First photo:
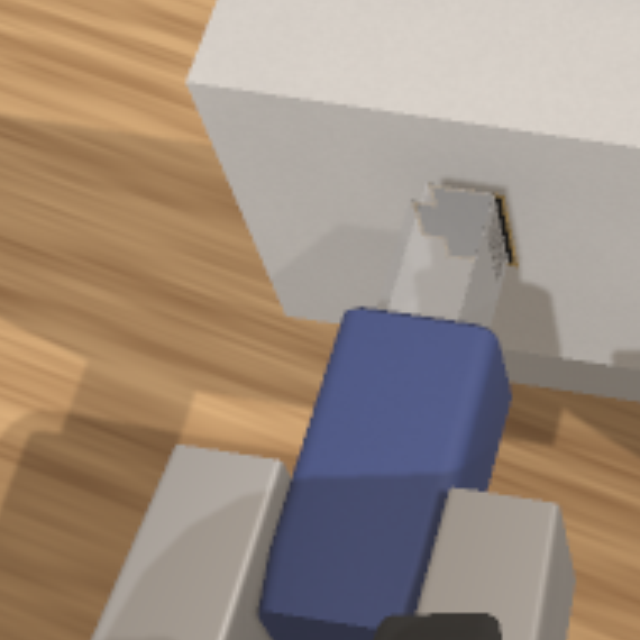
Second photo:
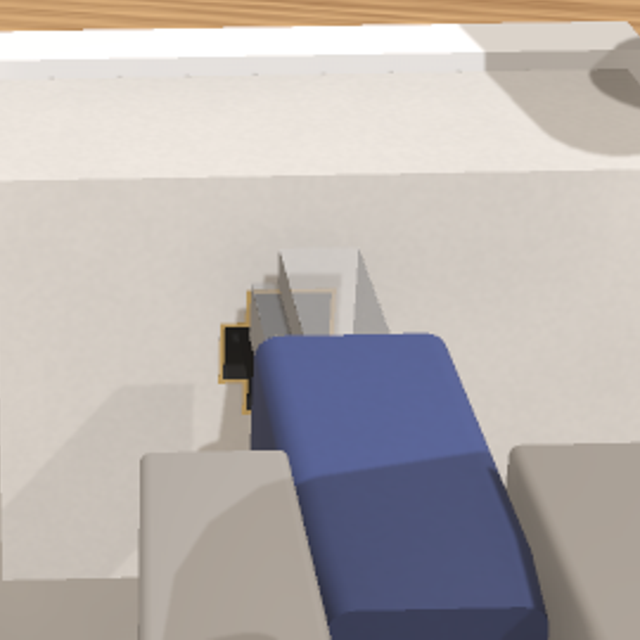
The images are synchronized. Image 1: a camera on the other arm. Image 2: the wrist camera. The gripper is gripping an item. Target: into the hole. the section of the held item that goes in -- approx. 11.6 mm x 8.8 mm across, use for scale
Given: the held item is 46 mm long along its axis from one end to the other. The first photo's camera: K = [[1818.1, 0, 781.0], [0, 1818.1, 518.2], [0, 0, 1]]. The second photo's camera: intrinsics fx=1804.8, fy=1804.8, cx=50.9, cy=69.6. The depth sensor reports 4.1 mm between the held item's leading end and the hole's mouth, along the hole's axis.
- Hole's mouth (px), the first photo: x=474, y=226
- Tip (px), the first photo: x=468, y=221
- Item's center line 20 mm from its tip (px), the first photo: x=418, y=397
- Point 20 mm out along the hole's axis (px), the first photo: x=426, y=394
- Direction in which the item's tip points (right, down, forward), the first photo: [0.16, -0.89, 0.43]
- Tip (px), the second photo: x=315, y=306
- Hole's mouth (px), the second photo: x=288, y=352
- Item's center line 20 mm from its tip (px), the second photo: x=357, y=446
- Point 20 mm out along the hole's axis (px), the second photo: x=325, y=491
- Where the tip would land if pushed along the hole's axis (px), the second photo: x=307, y=282
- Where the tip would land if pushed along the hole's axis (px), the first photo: x=478, y=187
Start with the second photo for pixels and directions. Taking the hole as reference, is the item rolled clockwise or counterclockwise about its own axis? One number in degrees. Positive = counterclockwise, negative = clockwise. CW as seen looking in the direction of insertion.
0
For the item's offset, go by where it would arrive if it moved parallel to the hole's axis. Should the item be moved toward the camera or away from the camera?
away from the camera
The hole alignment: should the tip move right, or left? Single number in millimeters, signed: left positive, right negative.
3.3
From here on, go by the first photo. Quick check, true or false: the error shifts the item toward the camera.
True
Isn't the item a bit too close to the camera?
Yes
